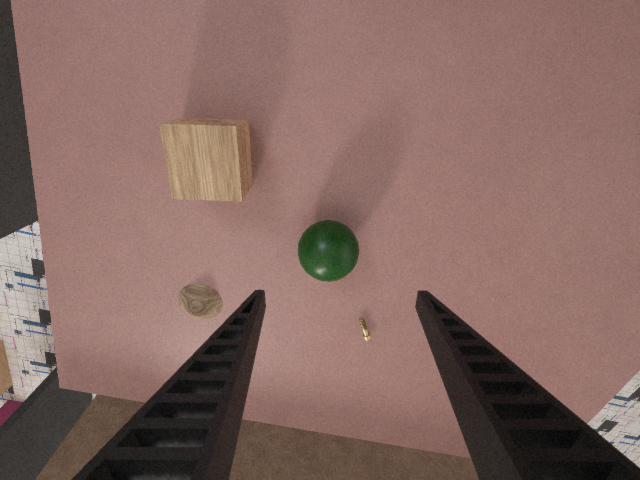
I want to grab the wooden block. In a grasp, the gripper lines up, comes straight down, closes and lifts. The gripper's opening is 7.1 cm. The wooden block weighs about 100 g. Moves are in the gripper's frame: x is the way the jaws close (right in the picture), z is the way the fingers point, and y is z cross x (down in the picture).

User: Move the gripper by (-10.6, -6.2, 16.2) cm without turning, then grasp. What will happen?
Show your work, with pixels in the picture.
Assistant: Open fingertips: (164, 121) and (248, 122)
Their height above the table: 2.0 cm
Way in: clear.
The fingers overlap it by 2.7 cm from their tips.
Width at the pads: 5.8 cm
Once gripped, the pads press on it head-on.
Weight: about 100 g
Center of mass: (211, 158), 2.9 cm horizontally from the middle of where it's gripped
The pads can hold that.
Answer: It's held firmly, and lifts cleanly.

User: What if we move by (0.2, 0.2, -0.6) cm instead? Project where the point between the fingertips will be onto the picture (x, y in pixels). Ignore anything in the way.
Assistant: (346, 309)

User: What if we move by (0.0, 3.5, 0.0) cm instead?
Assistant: (338, 354)

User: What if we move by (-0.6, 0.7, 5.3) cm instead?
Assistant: (325, 256)

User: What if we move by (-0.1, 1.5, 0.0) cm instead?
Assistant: (337, 323)
